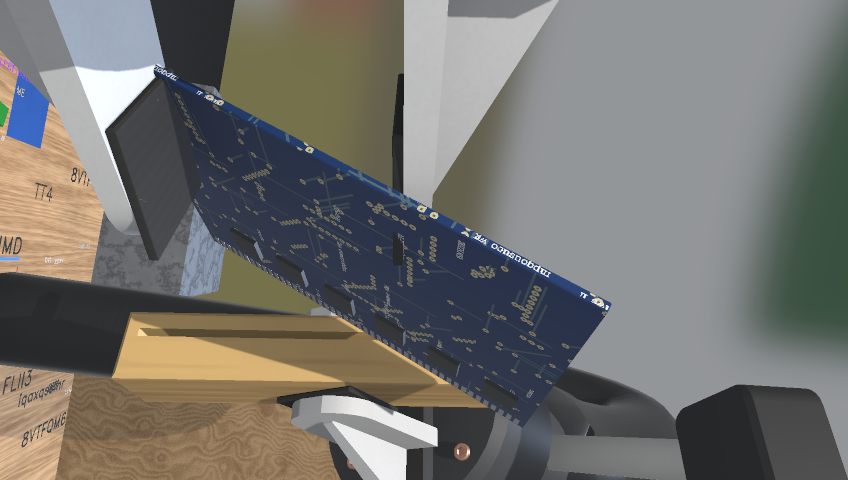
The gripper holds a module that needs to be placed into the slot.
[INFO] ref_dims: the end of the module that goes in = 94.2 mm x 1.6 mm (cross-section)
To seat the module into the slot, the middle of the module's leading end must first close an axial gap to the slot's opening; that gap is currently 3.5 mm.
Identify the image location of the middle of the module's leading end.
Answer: [357, 324]
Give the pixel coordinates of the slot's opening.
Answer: [323, 335]
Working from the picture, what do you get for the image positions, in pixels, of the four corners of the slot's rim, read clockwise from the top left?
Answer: [146, 328], [499, 334], [500, 342], [144, 335]
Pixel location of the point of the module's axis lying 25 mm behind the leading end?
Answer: [349, 280]
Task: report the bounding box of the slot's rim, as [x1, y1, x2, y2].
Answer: [144, 328, 500, 342]
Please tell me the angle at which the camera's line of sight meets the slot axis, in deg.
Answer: 22.8
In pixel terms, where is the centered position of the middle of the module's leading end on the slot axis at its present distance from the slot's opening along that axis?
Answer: [322, 330]
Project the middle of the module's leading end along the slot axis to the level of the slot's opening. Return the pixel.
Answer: [358, 329]
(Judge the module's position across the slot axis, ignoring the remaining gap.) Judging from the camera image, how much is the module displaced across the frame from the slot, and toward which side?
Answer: 9.0 mm toward the right
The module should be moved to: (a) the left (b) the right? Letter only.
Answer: a
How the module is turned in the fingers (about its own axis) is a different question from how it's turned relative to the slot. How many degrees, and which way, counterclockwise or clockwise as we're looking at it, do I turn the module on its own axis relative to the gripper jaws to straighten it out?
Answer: 31.0 degrees counterclockwise
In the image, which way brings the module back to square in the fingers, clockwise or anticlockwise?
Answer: anticlockwise
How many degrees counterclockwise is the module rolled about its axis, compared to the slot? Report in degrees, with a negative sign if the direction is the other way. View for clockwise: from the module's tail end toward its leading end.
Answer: -31.0
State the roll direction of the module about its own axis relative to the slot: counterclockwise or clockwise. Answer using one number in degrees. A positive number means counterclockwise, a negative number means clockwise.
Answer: -31.0
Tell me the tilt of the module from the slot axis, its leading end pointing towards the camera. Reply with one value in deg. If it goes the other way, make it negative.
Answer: 0.0
